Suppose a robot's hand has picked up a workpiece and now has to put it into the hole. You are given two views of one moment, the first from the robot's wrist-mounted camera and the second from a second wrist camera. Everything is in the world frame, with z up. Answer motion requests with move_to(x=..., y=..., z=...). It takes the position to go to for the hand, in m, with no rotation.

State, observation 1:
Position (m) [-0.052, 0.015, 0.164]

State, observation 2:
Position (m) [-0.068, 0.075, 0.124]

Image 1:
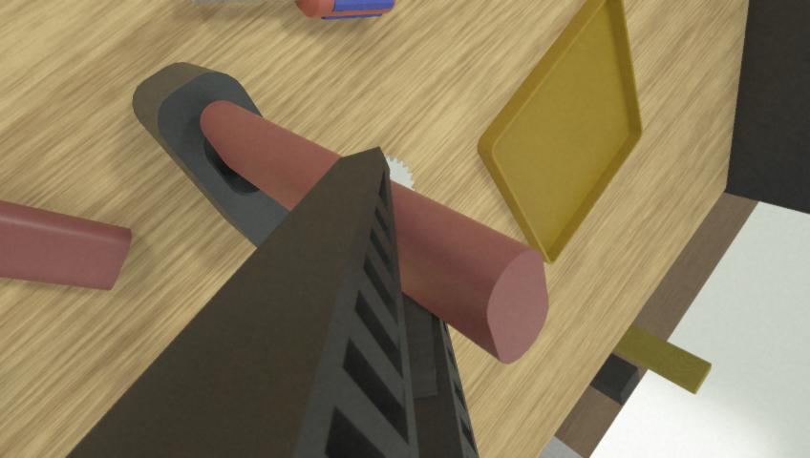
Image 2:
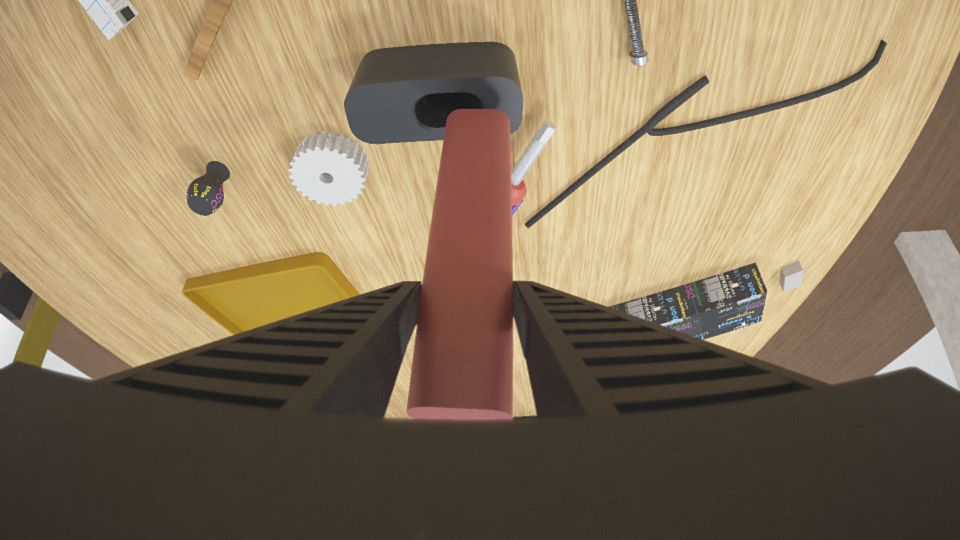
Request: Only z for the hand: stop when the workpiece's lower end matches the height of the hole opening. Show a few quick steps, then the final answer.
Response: Now at [-0.068, 0.075, 0.124]
Move by [0.000, 0.000, -0.009]
x: -0.068 + 0.000 = -0.068
y: 0.075 + 0.000 = 0.075
z: 0.124 - 0.009 = 0.115
Answer: move_to(x=-0.068, y=0.075, z=0.115)

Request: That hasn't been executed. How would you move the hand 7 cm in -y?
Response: move_to(x=-0.068, y=0.005, z=0.124)

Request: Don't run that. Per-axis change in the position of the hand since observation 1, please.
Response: [-0.016, 0.060, -0.040]
